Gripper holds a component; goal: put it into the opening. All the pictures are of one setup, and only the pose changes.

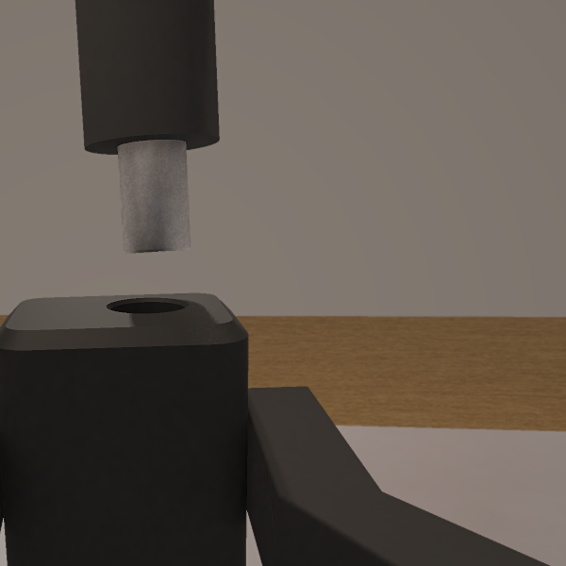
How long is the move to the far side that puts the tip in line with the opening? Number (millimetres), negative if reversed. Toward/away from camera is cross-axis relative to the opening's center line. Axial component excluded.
-10
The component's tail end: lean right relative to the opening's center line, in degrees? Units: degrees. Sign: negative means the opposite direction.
-2
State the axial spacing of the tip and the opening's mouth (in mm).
6 mm

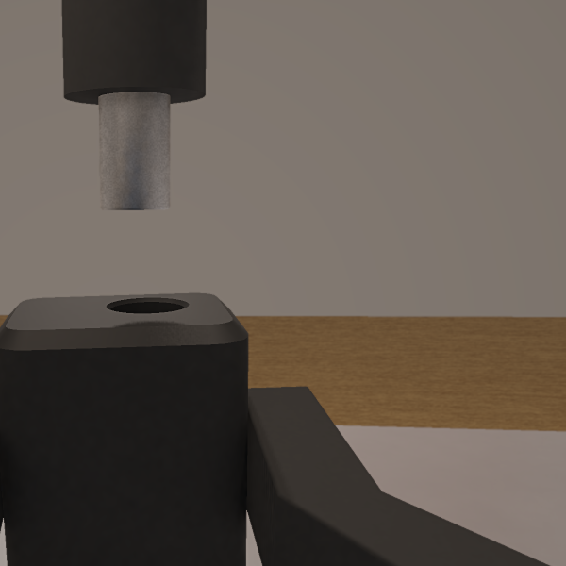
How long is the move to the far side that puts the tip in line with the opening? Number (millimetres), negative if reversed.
-7
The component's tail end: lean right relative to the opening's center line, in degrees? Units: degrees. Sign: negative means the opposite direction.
1
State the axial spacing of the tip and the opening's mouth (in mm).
13 mm

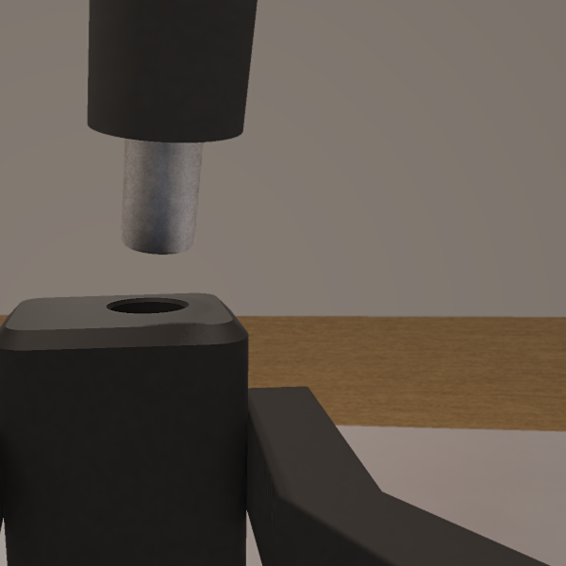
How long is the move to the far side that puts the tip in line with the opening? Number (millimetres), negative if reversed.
-1
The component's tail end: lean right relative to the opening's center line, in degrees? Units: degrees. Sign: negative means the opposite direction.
4
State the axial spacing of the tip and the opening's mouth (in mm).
9 mm

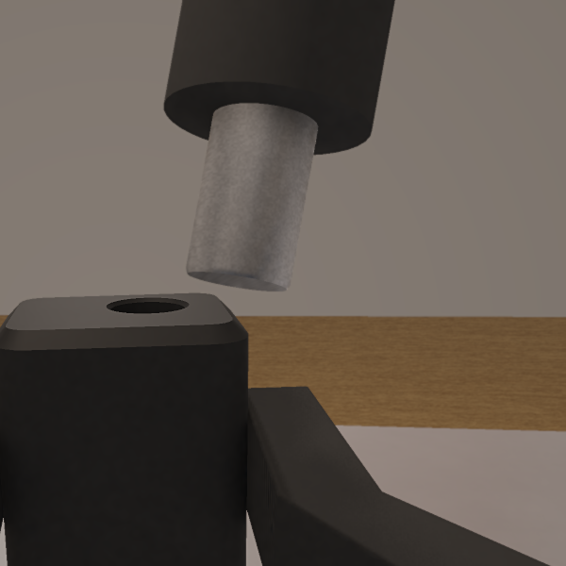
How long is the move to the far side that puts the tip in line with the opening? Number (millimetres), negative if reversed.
30
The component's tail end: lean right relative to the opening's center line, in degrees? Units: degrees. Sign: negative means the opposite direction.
11
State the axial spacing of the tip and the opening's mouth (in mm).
8 mm

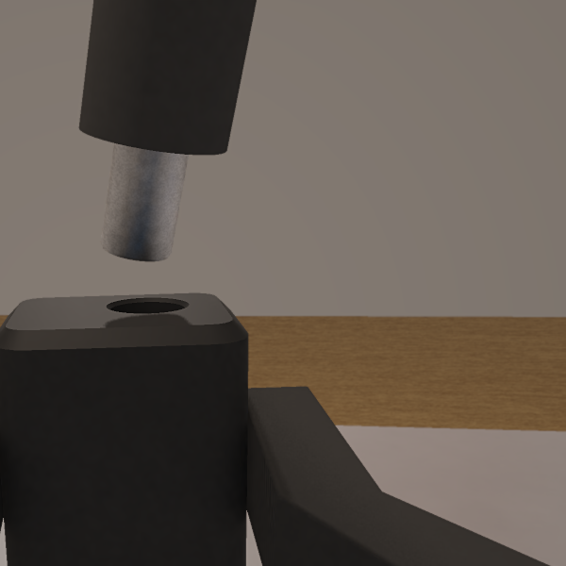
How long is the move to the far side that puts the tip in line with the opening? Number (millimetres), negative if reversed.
-3
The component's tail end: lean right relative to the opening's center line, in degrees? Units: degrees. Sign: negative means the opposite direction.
10
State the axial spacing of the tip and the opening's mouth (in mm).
7 mm

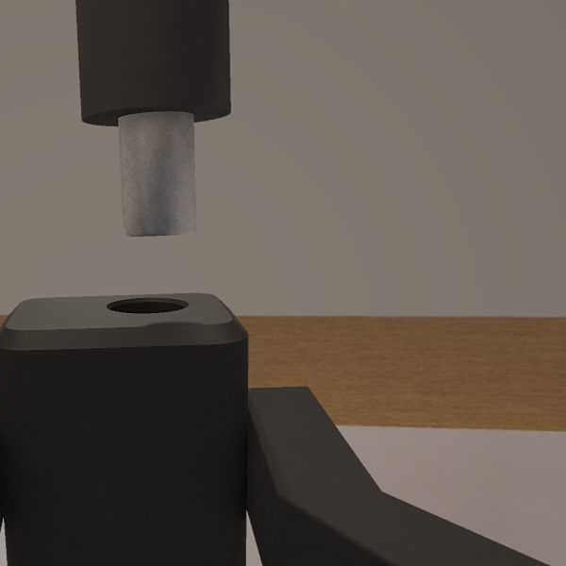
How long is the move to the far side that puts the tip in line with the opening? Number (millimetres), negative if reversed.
-1
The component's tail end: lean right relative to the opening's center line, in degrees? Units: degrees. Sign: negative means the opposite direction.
-1
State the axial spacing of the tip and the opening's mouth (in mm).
10 mm

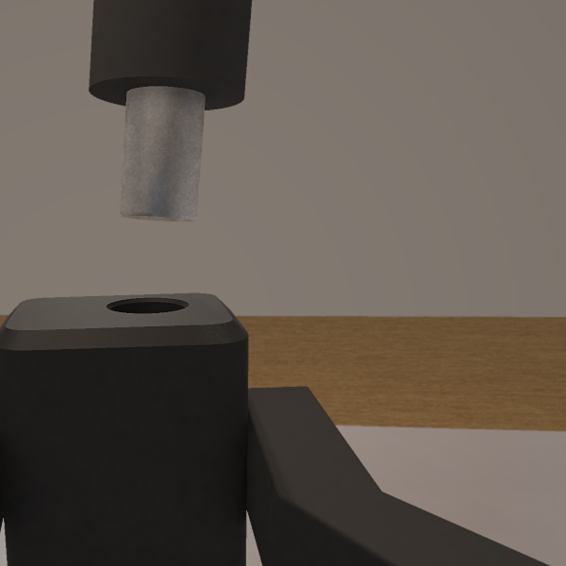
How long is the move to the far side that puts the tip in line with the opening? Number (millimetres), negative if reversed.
4
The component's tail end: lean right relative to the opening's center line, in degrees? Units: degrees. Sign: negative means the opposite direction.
5
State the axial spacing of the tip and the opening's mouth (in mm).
12 mm
